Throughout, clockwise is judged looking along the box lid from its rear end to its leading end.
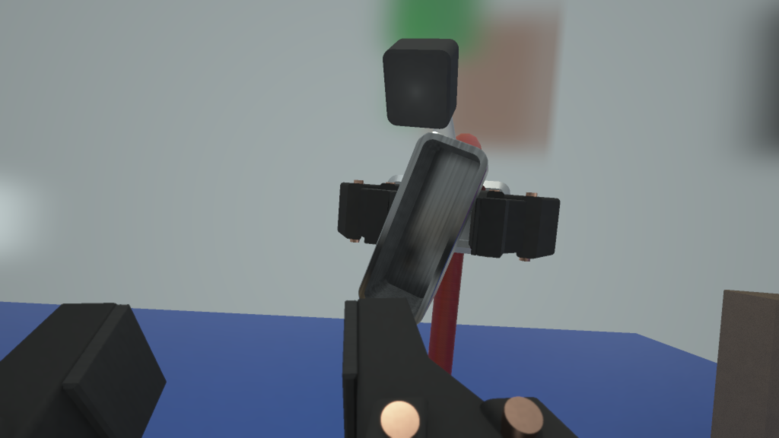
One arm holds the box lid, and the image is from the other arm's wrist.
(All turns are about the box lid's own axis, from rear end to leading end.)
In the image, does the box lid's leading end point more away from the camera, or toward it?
Toward
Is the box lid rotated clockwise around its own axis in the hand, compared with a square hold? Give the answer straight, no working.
No
